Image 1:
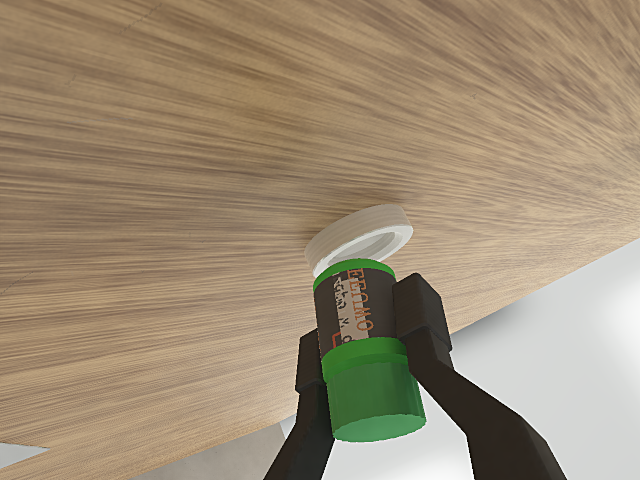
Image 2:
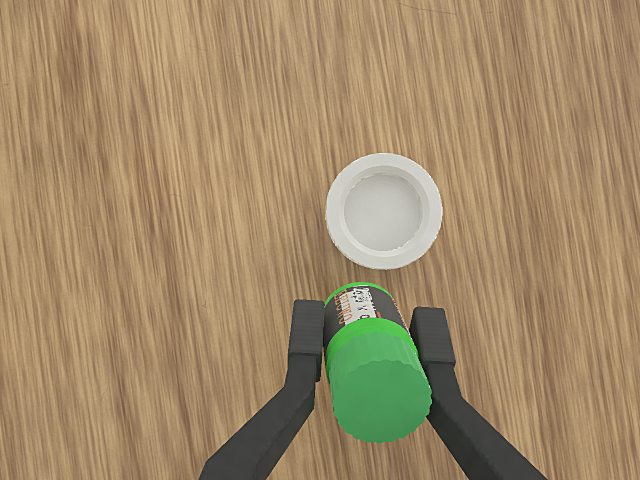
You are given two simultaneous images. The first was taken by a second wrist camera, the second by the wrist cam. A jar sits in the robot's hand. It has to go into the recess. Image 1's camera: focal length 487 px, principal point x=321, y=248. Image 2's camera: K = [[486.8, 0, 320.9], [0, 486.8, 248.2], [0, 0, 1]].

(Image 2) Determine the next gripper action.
Swing the jar's tail end 3° left and 21° up in the image, pivoting on its leading end. Shift the jar 9.8 mm right and 33.3 mm up in the image. Then push it straight in.
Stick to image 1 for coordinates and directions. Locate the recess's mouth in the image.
x=363, y=254
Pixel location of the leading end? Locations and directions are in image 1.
x=353, y=277
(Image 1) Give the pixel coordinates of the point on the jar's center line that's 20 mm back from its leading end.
x=364, y=342
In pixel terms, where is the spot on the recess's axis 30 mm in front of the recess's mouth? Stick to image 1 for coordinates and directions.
x=399, y=330
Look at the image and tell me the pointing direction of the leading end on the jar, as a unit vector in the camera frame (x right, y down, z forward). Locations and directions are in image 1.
[-0.11, -0.81, 0.58]
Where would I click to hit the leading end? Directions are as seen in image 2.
x=358, y=314
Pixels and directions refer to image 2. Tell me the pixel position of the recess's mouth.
x=384, y=211
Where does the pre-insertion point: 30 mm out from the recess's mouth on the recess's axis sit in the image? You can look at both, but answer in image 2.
x=397, y=199
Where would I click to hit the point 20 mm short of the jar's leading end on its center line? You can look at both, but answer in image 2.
x=368, y=349
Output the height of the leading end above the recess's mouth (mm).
15.1
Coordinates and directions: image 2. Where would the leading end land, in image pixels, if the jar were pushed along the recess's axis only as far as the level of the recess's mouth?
x=355, y=310
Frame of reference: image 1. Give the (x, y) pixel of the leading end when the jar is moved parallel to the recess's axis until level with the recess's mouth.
x=332, y=232
